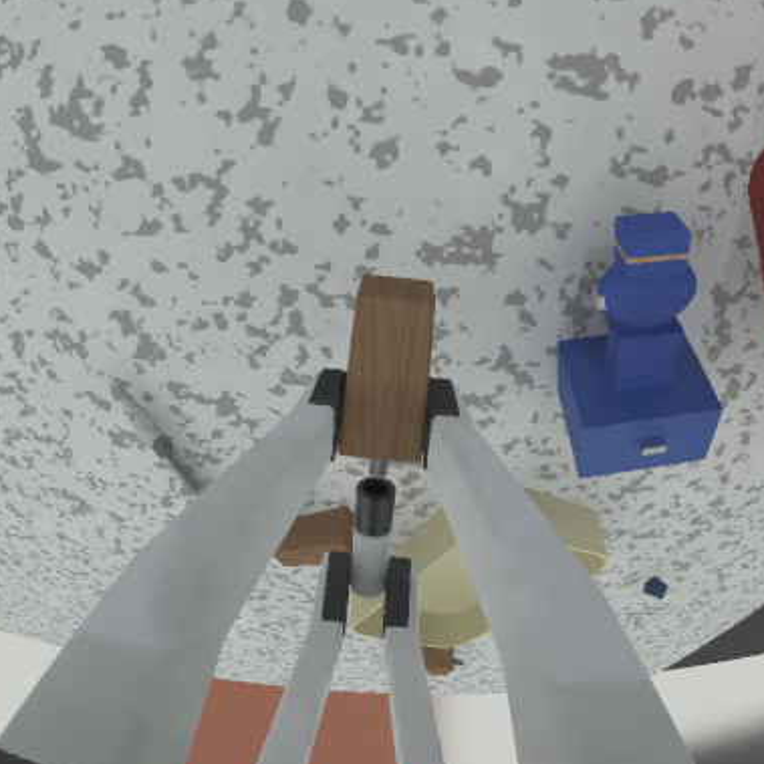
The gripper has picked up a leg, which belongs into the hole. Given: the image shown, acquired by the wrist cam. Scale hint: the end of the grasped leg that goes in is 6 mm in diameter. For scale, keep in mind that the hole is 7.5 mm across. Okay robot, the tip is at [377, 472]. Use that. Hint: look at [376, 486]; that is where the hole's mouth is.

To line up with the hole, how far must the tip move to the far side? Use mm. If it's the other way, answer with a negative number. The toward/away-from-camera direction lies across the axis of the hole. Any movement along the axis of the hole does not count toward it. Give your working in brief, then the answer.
Tip at [377, 472], hole at [376, 486]
Gap along the axis ≈ 3.0 mm
Pushed straight in, it lands at [376, 481]
Its miss has a component of 5.8 px to the far side
Scale that way ≈ 1.8 px/mm
Offset = 5.8 / 1.8 = 3.2 mm
Answer: -3.2
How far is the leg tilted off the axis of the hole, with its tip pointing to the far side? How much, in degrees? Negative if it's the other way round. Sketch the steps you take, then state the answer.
If it were straight, the leg would be seen about 58° from end-on
It's seen about 52° from end-on
Its rear end leans 58 - 52 = 6° to the near side, so its tip points to the far side
Answer: 6
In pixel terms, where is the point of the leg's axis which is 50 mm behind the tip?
[393, 320]
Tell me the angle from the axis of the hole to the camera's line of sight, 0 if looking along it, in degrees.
56 deg
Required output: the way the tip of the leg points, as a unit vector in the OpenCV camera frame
[-0.10, 0.84, 0.53]
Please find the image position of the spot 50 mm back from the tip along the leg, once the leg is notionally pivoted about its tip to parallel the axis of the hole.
[392, 314]
